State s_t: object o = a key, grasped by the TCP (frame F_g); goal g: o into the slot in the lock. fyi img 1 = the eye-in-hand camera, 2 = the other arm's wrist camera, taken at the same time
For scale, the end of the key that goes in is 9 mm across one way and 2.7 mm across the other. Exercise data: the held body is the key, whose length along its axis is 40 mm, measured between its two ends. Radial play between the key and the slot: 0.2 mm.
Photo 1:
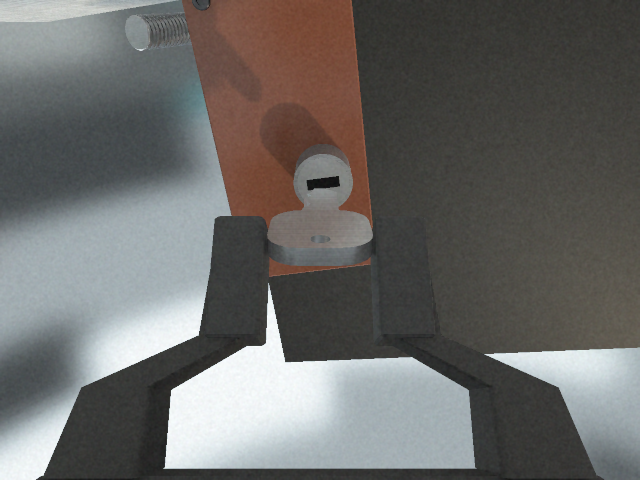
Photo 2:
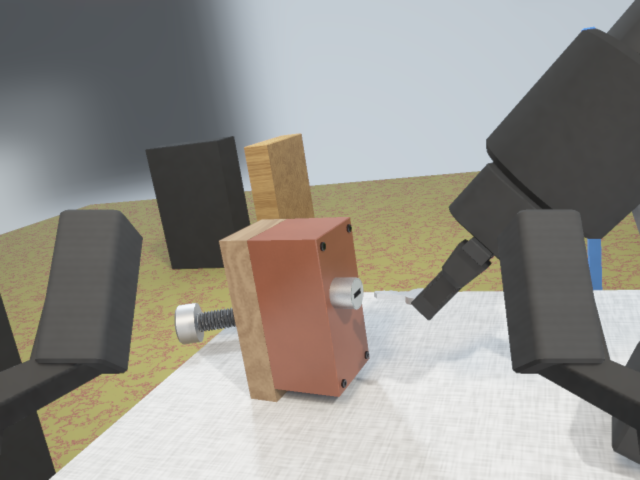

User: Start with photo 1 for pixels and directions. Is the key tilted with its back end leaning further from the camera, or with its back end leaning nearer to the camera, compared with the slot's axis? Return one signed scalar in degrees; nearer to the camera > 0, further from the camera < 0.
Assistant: 1
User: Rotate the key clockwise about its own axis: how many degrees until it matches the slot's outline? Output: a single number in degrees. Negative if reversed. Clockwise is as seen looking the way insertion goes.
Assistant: -8
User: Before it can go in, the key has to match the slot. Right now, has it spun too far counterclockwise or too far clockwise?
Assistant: clockwise
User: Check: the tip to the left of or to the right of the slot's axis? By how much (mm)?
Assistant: left, 1.2 mm
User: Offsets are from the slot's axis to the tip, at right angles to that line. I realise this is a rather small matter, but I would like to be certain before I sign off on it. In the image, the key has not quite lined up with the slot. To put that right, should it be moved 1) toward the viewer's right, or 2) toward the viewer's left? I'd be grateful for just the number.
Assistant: 1
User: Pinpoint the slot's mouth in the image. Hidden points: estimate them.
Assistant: (323, 183)
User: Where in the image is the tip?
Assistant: (319, 193)
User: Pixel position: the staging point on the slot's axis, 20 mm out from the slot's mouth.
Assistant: (324, 207)
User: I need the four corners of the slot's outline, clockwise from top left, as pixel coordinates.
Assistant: (306, 180), (338, 175), (340, 186), (307, 190)
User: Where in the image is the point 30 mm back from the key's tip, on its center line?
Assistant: (319, 236)
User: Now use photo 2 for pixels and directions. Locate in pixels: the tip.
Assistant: (374, 293)
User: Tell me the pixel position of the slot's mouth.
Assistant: (357, 293)
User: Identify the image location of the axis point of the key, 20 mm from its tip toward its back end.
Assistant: (410, 296)
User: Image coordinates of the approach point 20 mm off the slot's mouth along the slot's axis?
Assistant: (391, 294)
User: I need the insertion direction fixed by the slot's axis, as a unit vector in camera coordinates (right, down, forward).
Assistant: [-0.89, 0.01, 0.46]
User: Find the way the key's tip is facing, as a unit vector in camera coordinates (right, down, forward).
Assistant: [-0.89, -0.01, 0.46]
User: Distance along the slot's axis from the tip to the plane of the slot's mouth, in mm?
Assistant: 9.8 mm
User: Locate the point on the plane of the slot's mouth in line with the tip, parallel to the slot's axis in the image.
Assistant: (358, 293)
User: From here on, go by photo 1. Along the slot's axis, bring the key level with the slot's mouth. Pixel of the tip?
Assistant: (319, 182)
